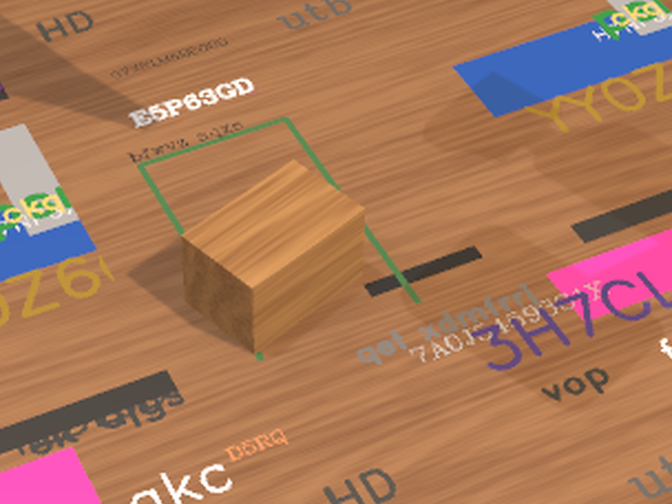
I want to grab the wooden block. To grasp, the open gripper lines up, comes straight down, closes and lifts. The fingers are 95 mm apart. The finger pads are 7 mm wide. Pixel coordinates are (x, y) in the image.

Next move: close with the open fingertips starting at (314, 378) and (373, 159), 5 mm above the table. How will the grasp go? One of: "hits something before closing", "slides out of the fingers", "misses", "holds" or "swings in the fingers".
slides out of the fingers
